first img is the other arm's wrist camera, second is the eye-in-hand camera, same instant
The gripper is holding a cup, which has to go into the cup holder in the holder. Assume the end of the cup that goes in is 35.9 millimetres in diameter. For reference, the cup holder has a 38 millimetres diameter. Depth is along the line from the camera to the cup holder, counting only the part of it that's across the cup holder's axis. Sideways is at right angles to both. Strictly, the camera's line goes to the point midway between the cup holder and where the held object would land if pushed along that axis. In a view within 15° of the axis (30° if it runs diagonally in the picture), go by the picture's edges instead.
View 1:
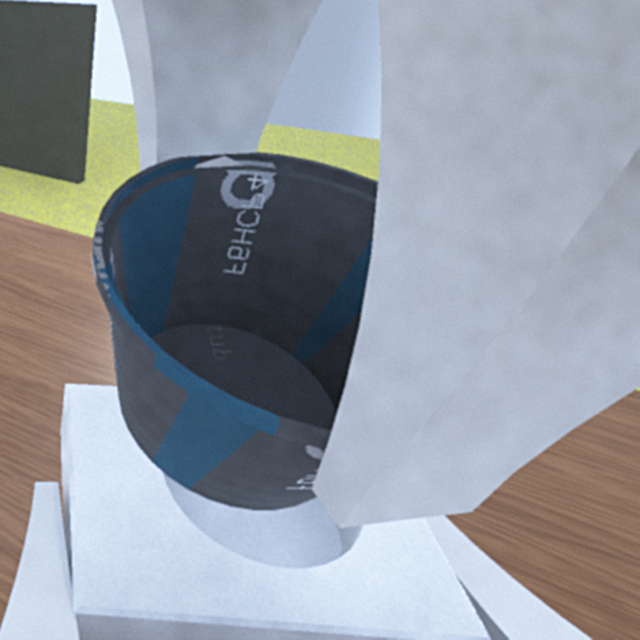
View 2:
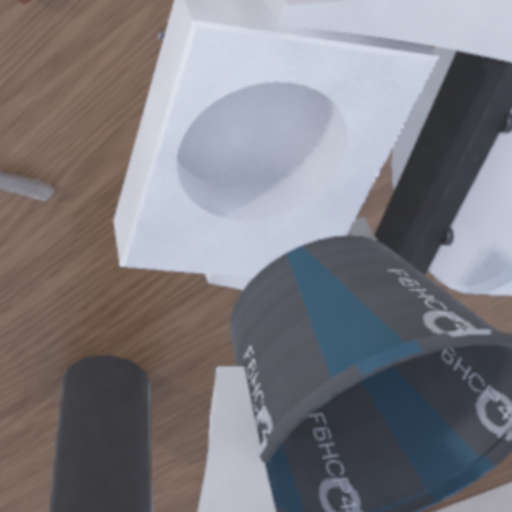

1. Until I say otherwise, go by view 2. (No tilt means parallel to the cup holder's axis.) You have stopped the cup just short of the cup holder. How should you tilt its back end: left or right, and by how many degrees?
Left, 8°
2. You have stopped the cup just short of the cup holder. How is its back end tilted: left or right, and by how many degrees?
Right, 8°
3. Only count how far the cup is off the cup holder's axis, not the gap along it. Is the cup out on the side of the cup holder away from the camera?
Yes
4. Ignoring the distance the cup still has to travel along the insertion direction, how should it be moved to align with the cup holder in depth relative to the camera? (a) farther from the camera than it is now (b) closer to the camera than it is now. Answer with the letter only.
b
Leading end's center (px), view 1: [227, 405]
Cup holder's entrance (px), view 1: [258, 476]
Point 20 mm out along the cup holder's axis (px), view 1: [286, 408]
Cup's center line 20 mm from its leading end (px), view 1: [268, 324]
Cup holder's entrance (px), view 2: [262, 155]
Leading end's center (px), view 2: [314, 302]
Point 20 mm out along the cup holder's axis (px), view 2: [288, 217]
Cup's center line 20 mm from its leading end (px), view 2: [366, 386]
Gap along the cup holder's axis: 28.4 mm
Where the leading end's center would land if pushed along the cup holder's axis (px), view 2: [275, 208]
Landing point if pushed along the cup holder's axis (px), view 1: [194, 507]
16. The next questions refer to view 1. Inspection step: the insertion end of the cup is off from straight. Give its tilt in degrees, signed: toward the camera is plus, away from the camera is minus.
-7°
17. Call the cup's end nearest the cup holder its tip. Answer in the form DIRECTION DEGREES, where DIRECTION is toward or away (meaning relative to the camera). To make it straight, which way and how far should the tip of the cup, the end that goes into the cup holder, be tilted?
toward 7
